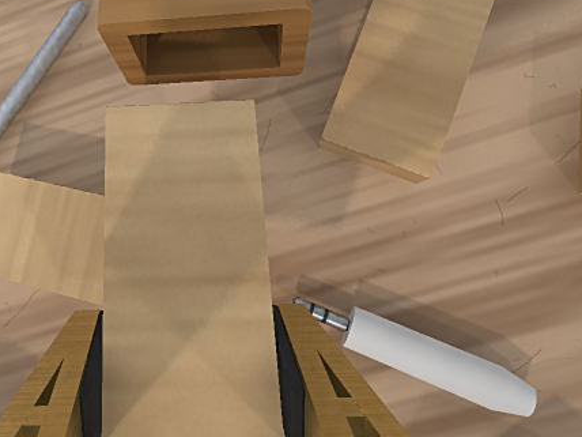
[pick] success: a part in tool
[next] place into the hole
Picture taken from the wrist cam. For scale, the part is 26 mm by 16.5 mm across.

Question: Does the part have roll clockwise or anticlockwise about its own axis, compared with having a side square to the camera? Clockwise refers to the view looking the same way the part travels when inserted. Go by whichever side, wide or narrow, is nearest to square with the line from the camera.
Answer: Anticlockwise

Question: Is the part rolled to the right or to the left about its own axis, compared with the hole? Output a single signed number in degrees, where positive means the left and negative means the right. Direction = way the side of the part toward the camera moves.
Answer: -5

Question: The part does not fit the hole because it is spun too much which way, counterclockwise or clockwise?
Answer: clockwise

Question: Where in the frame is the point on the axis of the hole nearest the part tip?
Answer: [209, 111]

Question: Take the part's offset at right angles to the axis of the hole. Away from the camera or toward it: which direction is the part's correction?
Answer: Toward the camera.

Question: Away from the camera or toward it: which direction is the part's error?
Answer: Away from the camera.

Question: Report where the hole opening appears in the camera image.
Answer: [208, 52]

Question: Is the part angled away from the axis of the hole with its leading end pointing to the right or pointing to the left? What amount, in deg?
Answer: Left, 2°

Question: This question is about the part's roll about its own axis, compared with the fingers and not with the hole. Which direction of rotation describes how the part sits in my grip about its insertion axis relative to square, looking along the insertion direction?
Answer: Counterclockwise

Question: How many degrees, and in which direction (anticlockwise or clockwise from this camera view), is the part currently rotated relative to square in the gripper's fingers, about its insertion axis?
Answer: 2°, anticlockwise

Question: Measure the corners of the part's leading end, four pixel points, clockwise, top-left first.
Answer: [105, 106], [254, 99], [248, 129], [119, 135]

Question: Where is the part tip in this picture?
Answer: [181, 118]

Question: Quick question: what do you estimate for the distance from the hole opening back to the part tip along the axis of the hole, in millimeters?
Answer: 12.0 mm

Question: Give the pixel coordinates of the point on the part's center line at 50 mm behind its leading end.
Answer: [192, 418]

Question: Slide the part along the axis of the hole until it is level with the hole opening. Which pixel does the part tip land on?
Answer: [181, 61]
